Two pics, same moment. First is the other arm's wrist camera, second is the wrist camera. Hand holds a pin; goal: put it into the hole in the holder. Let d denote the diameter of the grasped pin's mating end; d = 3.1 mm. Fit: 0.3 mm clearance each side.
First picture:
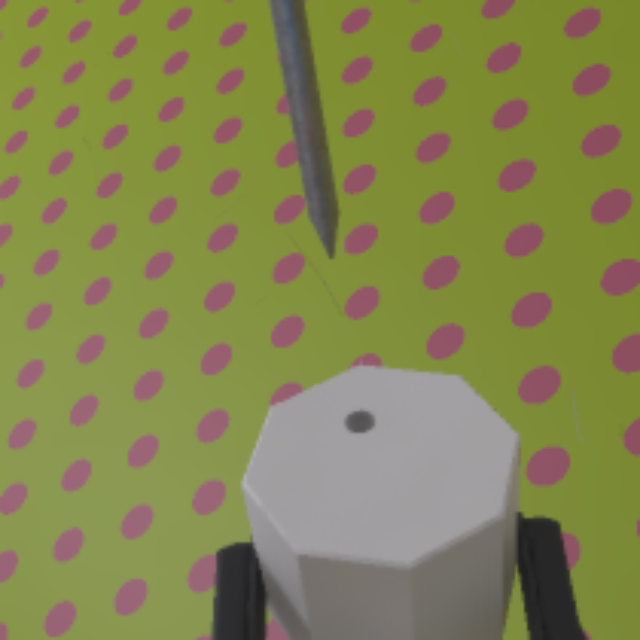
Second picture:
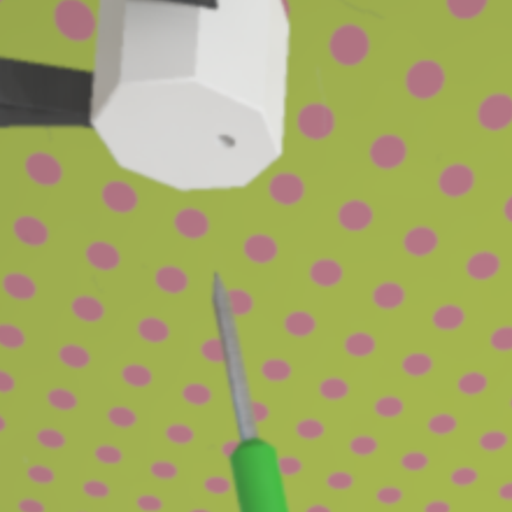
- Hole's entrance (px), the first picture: (360,421)
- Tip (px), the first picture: (331,258)
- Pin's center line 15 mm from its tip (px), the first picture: (305,111)
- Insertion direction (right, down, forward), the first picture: [0.05, 0.61, 0.79]
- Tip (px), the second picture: (215,272)
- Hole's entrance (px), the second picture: (224,141)
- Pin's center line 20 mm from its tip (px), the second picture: (238,386)
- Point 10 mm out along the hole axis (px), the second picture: (221,197)
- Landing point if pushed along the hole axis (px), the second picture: (224,137)
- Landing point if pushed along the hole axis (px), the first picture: (350,424)
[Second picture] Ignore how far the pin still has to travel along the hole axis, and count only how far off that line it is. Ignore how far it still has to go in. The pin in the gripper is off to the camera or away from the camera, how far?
To the camera, 1 mm.
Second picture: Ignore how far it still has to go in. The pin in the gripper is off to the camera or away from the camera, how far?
To the camera, 1 mm.
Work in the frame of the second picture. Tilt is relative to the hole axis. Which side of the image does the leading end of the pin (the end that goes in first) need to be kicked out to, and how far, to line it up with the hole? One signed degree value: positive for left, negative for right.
-14°
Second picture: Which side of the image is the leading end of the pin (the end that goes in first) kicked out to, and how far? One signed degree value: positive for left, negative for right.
14°
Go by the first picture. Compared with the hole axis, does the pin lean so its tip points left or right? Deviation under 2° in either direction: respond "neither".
Right
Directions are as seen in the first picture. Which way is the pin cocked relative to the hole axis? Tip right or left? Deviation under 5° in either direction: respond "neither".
neither
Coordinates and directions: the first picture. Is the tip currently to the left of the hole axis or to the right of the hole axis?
Left
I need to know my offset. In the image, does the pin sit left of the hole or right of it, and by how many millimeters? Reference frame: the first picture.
Left of it, 1 mm
